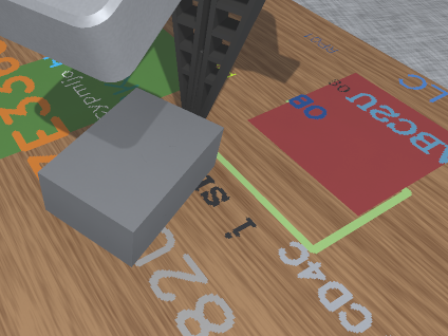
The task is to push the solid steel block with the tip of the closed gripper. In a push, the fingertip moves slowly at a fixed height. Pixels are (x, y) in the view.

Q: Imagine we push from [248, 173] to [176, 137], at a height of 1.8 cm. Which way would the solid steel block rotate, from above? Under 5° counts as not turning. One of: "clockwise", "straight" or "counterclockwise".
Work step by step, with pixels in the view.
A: In the view, it goes mostly left.
The center of mass is at [134, 168]. Projected to the push's height, it's at [134, 159].
The push's line passes above the center of mass.
Pushing left, above the center of mass, turns it counterclockwise.
Answer: counterclockwise
